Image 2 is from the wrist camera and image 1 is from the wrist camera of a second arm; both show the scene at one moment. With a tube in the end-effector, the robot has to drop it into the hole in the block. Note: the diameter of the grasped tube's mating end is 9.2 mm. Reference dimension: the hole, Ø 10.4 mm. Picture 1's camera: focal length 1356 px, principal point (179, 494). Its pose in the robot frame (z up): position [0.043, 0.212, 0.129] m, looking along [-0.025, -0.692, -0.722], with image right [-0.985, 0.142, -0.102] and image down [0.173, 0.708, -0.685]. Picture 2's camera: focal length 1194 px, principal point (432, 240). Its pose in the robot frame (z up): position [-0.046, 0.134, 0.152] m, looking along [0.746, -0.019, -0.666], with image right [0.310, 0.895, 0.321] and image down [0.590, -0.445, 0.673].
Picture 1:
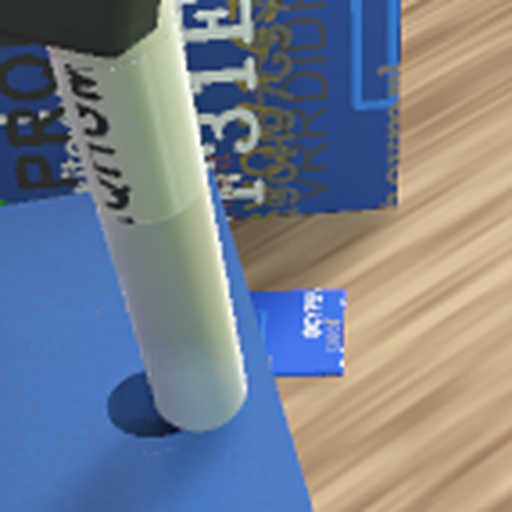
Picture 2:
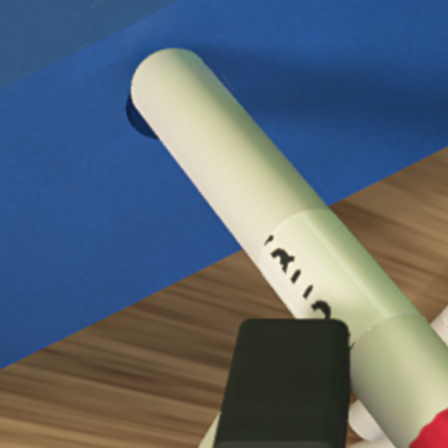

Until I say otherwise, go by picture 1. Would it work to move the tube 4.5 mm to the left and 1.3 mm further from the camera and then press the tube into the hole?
No. Tilt the tube's rear end 4° to the right and 14° further from the camera, pivoting on its tip. Then make that move, and push it straight in.

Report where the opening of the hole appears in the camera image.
(156, 402)

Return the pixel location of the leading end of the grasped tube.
(201, 396)

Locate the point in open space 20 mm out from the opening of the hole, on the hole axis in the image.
(131, 241)

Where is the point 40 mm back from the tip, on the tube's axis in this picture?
(129, 106)

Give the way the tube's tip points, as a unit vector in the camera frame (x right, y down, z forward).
[0.15, 0.48, 0.87]

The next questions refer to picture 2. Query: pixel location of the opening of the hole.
(170, 105)

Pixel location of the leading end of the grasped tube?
(165, 79)

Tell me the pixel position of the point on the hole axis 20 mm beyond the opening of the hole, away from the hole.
(203, 217)

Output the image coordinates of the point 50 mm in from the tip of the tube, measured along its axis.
(397, 365)

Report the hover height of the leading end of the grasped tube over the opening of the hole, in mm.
1.2 mm

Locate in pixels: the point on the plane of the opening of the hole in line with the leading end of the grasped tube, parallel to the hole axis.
(164, 73)

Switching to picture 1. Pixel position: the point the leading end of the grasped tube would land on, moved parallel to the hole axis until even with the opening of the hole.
(202, 404)

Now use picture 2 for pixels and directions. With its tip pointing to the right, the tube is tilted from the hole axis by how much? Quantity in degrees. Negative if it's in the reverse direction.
-15

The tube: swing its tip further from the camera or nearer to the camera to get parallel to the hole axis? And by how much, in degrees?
Further, 1°
